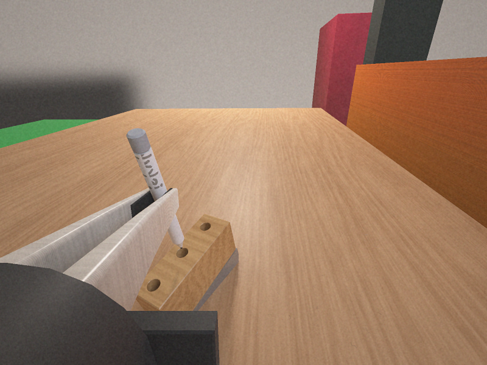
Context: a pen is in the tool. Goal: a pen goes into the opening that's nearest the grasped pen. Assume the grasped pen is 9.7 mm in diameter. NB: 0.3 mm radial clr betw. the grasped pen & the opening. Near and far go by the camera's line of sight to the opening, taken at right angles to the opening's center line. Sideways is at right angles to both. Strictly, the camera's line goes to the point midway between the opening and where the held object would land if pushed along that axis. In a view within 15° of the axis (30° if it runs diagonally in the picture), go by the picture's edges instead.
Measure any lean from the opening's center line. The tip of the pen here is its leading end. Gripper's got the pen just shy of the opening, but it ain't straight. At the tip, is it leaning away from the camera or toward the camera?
Away
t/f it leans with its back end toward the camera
true
